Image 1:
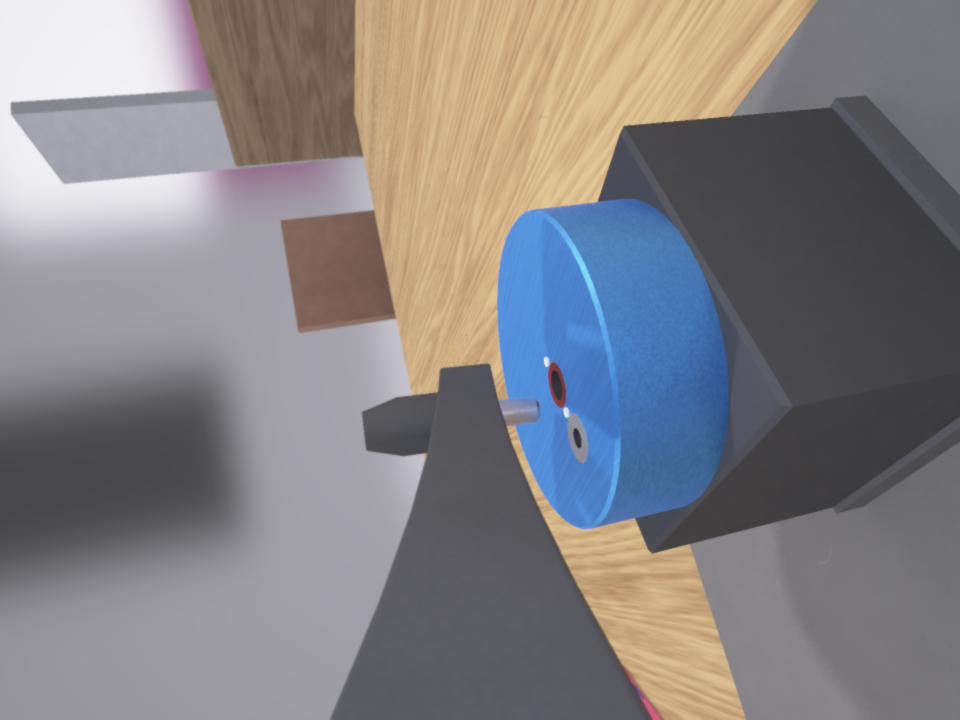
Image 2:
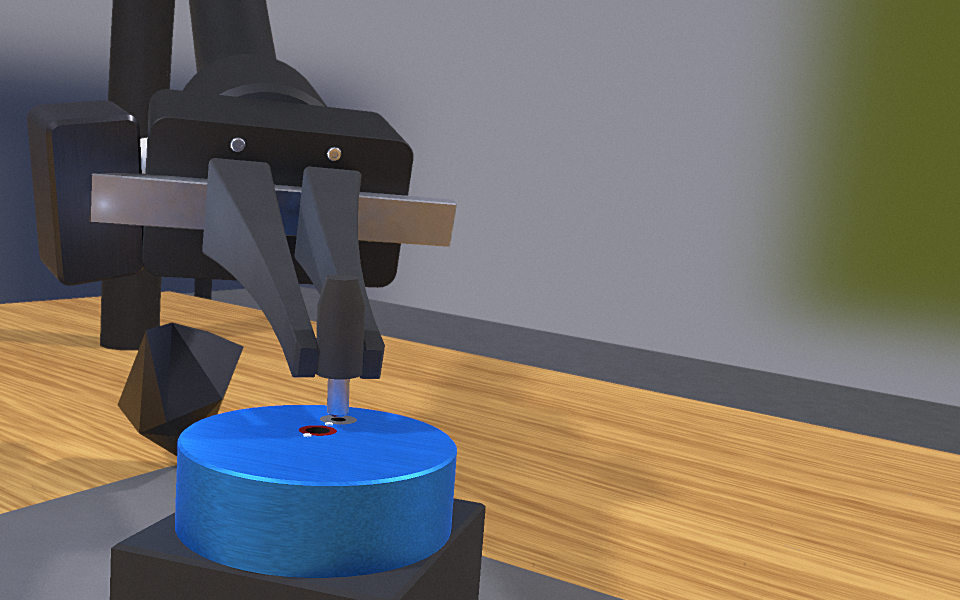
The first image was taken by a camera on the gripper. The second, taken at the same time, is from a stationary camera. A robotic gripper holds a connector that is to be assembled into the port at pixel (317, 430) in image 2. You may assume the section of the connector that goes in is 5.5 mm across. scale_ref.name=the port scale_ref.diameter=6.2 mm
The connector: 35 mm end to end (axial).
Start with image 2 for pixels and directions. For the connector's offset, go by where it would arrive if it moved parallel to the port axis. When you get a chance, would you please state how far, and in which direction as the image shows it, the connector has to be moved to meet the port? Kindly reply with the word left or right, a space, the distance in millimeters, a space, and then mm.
left 4.8 mm

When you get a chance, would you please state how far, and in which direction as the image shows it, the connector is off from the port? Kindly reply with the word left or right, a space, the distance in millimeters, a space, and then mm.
right 4.8 mm

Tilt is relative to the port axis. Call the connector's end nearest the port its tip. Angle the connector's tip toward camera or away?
toward
